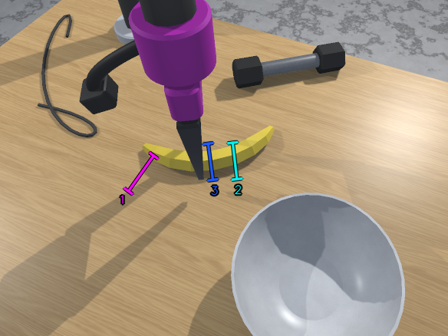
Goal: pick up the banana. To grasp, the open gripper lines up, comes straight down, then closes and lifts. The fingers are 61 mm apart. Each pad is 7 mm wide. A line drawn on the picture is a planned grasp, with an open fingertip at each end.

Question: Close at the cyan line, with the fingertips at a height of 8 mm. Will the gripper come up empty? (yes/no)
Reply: no
